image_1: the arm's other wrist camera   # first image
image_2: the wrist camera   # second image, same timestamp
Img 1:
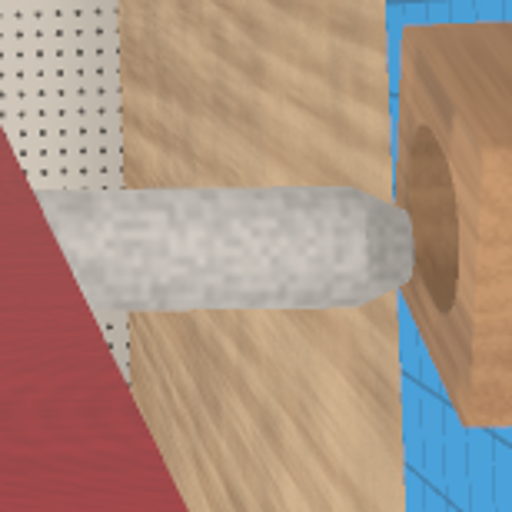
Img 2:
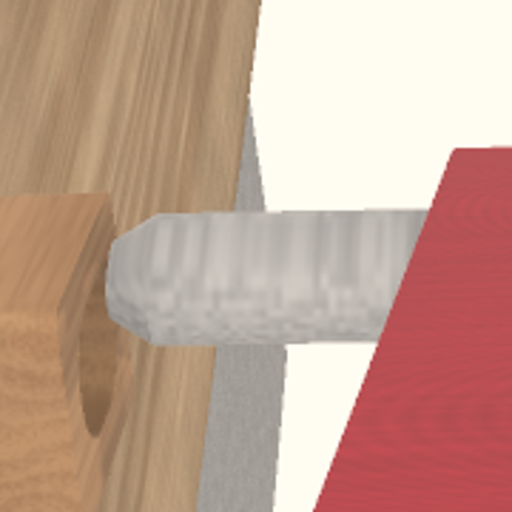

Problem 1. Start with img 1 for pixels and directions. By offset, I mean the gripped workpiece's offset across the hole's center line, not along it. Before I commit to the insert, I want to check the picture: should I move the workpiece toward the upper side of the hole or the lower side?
Move it toward the upper side in the picture.
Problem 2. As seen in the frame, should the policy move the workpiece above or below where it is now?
Above
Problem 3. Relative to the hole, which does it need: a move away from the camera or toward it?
toward
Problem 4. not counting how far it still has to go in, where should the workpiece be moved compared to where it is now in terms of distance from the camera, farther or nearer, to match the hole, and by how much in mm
nearer, 7 mm
